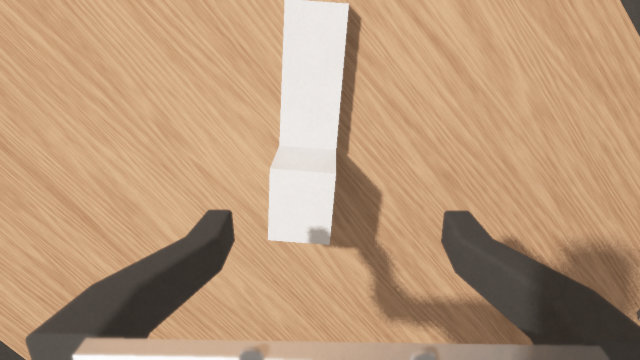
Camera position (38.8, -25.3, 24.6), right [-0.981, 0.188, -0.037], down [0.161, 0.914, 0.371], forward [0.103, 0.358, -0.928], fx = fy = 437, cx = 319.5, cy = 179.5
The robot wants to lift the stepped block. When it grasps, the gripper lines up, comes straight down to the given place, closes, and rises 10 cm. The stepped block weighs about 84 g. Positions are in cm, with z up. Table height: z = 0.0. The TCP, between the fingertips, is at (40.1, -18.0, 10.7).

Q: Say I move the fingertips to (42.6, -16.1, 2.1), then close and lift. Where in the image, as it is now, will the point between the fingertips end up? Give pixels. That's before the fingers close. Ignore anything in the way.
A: (299, 192)

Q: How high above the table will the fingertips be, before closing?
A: 2.1 cm

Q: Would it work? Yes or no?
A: Yes

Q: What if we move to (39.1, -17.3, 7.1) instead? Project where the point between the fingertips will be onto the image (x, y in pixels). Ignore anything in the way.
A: (363, 199)

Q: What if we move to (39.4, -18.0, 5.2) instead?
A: (352, 170)

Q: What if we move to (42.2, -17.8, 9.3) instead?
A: (286, 224)

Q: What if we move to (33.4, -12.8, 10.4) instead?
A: (528, 315)
